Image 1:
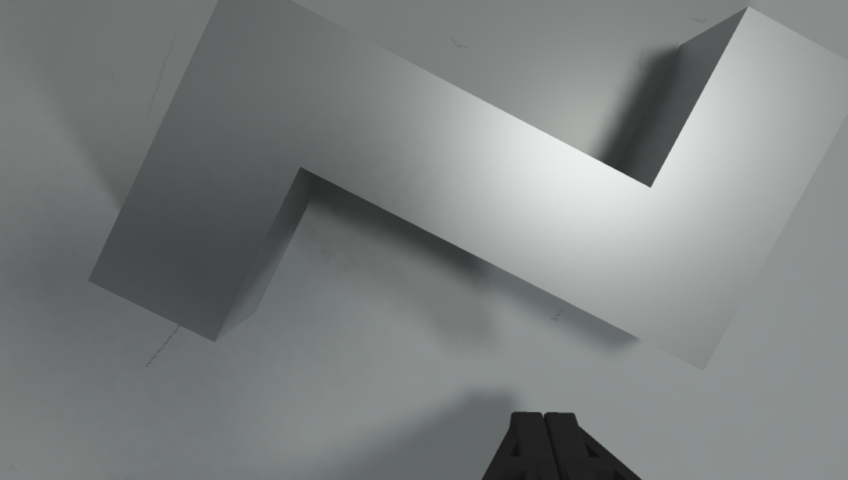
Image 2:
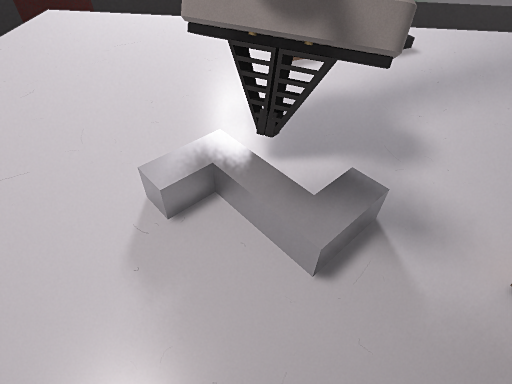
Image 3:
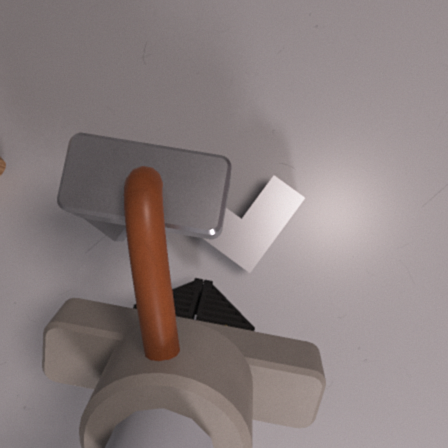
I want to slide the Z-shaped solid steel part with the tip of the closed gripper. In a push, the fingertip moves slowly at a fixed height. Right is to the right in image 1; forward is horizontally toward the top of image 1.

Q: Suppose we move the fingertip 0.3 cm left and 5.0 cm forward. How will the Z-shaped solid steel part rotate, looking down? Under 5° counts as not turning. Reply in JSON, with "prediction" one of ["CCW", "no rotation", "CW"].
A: {"prediction": "CCW"}
